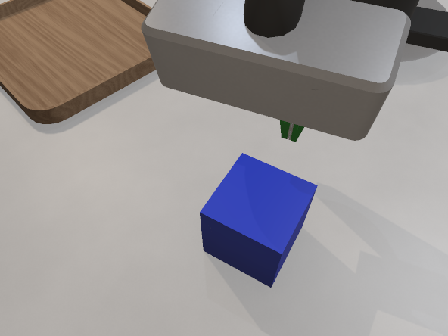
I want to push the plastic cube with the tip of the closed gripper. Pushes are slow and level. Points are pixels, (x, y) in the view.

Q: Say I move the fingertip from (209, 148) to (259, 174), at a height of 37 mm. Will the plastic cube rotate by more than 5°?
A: Yes
